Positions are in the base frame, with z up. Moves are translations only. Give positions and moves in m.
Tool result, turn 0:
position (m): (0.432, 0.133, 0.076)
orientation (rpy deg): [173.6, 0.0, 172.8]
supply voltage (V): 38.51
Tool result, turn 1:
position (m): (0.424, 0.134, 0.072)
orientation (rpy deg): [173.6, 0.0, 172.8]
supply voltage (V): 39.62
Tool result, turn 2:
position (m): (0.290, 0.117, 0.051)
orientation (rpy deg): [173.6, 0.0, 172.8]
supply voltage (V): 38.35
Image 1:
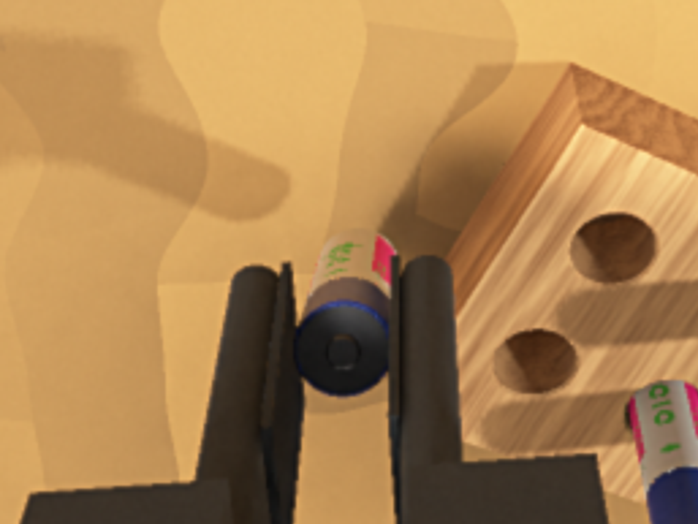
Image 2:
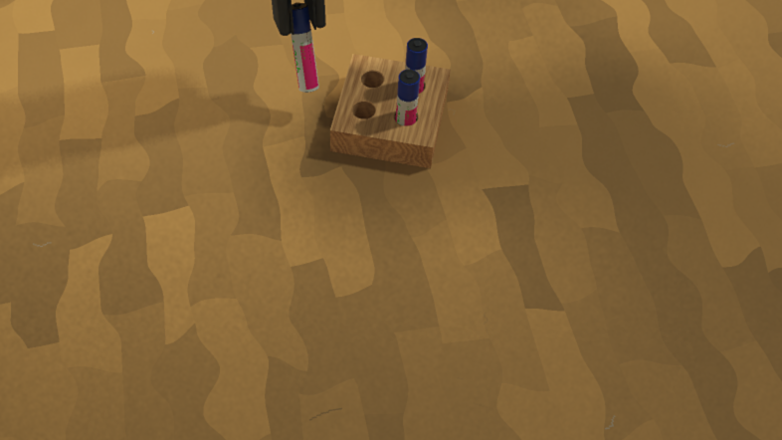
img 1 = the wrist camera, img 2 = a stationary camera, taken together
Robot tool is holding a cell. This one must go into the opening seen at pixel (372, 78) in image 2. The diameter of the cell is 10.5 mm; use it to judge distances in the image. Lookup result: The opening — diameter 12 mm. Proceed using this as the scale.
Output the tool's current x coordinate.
0.290
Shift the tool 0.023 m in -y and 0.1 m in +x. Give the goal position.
(0.390, 0.094, 0.051)
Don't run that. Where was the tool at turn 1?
(0.424, 0.134, 0.072)
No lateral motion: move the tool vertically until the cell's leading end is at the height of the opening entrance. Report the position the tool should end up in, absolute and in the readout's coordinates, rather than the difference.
(0.290, 0.117, 0.049)
